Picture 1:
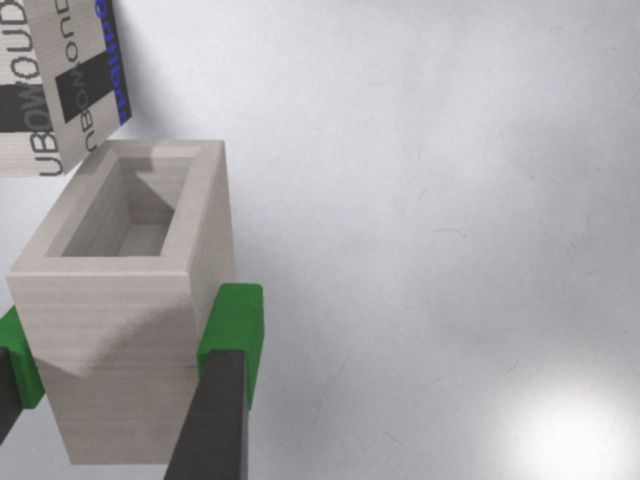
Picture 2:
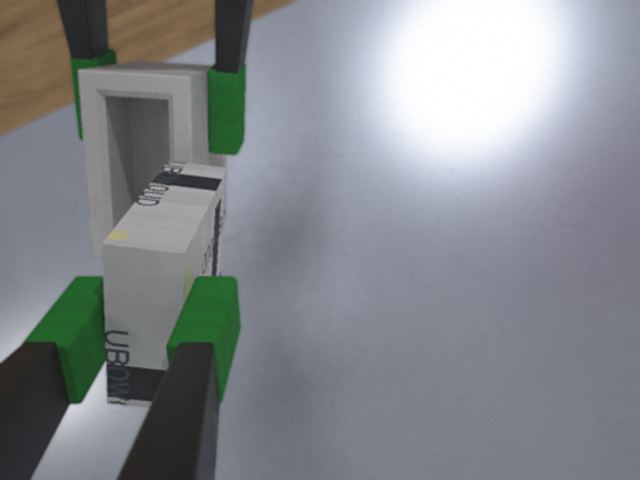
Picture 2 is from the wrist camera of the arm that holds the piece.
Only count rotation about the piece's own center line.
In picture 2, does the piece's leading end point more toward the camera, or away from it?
Away
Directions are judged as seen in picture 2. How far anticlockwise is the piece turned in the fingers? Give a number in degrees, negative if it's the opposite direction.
-8
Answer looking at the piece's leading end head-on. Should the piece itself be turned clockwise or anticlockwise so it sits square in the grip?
Clockwise
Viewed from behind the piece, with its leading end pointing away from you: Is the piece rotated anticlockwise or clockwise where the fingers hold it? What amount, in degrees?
8° clockwise
